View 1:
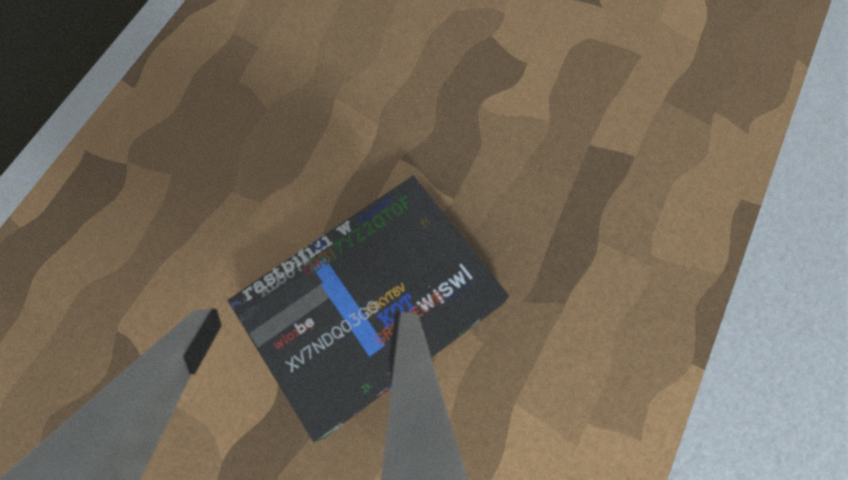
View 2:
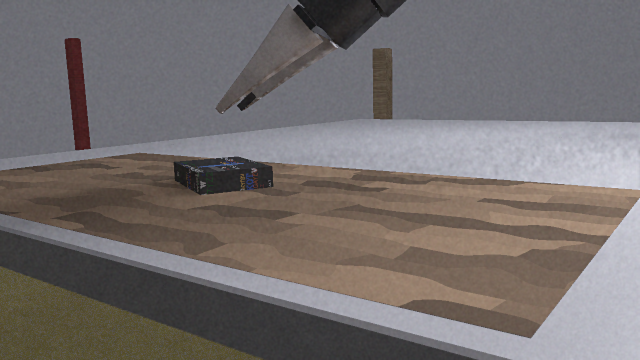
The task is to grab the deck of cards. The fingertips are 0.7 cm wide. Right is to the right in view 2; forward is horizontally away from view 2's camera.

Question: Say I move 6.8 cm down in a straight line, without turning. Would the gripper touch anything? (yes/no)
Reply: yes
